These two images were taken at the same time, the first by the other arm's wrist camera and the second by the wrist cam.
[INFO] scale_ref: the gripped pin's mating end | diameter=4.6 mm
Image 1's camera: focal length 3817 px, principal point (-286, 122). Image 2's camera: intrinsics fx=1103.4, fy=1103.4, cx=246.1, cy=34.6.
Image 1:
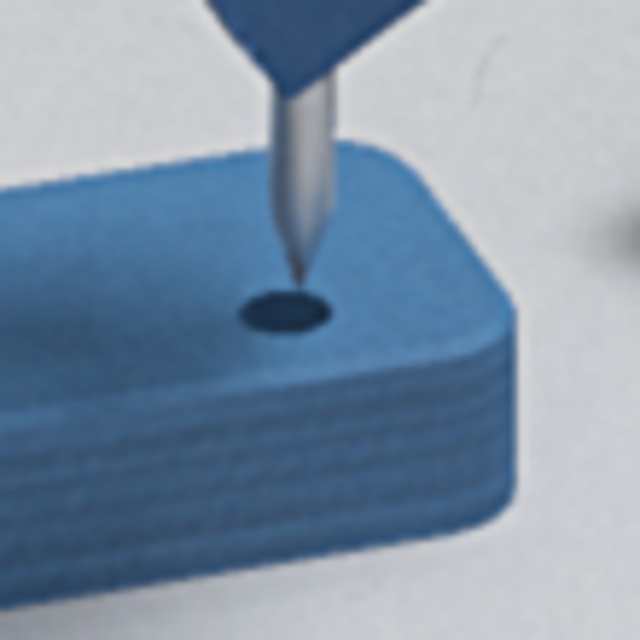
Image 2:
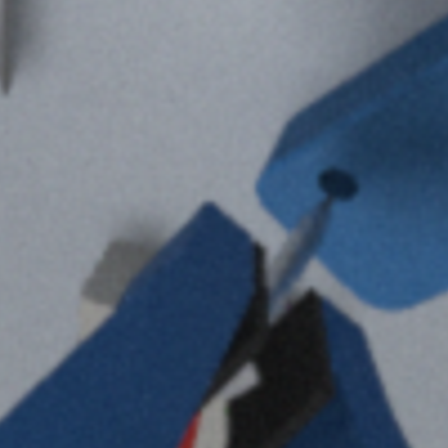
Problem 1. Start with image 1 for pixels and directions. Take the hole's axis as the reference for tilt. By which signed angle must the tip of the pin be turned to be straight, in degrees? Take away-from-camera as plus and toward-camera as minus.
-7°
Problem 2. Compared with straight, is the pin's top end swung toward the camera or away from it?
The top end is swung toward the camera.
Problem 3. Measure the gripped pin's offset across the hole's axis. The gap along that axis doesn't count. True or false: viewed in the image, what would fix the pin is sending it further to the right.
False
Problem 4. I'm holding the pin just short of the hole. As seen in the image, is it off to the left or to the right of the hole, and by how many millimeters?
To the right, 1.0 mm
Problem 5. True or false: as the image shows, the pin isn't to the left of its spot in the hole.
True
